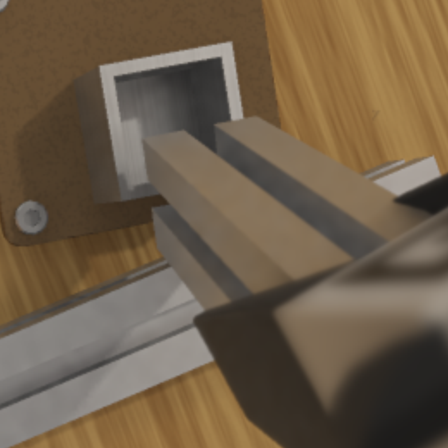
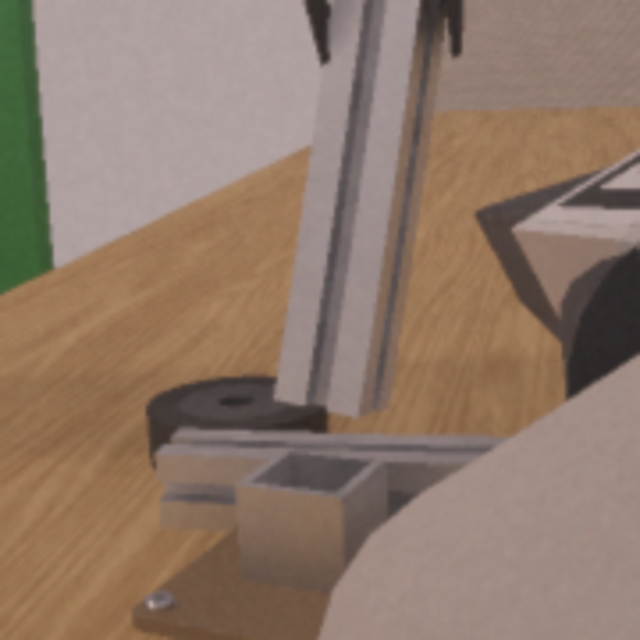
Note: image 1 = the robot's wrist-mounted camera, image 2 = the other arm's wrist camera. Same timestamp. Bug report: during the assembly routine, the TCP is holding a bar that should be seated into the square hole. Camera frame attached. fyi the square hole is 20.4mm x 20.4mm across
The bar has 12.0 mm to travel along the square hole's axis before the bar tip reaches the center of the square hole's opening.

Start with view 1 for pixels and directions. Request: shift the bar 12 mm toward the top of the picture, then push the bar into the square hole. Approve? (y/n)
No. Swing the bar's rear end 11° toward the top of the picture and 8° further from the camera, pivoting on its tip. Then make that move, and push it straight in.
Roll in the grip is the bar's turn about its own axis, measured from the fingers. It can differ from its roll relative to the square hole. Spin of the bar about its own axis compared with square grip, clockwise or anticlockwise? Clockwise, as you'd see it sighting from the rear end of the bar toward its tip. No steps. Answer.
clockwise
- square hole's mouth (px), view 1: (176, 121)
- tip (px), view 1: (205, 183)
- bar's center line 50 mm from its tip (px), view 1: (278, 247)
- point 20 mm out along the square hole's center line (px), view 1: (210, 112)
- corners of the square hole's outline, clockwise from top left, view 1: (113, 76), (221, 56), (238, 166), (131, 186)
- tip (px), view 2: (332, 404)
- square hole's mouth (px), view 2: (312, 471)
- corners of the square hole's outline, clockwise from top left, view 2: (249, 482), (290, 452), (373, 461), (336, 493)
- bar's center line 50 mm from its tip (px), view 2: (366, 182)
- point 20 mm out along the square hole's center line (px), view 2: (308, 384)
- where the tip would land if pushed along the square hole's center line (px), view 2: (334, 454)
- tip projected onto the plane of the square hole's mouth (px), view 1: (186, 185)
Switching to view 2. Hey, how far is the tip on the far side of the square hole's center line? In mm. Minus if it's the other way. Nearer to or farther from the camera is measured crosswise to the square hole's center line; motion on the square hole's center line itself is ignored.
+11
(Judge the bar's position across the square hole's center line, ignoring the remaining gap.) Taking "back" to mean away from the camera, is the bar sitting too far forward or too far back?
too far back
